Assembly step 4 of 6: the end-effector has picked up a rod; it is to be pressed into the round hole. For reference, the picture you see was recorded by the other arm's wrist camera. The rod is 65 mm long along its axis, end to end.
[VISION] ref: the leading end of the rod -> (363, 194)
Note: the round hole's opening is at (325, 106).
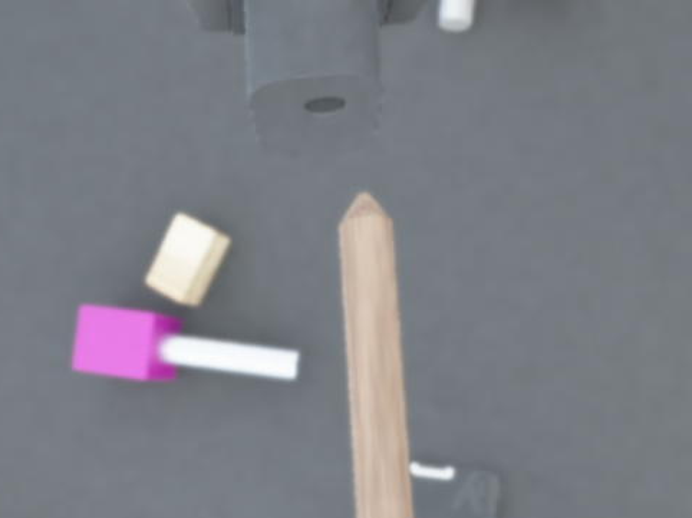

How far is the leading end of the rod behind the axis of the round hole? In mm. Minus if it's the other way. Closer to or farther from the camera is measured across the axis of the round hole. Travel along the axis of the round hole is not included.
-21.7
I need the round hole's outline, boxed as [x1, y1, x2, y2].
[304, 97, 345, 114]
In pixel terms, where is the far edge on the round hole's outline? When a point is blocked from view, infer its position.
(325, 114)
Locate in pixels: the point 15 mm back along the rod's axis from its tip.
(375, 379)
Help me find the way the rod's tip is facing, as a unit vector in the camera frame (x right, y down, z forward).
[-0.04, -0.99, 0.17]
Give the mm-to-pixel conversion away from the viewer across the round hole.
3.7
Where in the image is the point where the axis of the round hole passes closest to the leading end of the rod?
(333, 258)
